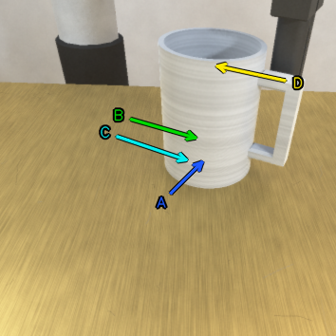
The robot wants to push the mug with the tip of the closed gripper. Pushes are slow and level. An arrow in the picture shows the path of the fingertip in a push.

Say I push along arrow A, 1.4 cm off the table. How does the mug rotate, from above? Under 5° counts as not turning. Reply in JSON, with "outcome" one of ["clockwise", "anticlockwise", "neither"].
{"outcome": "neither"}
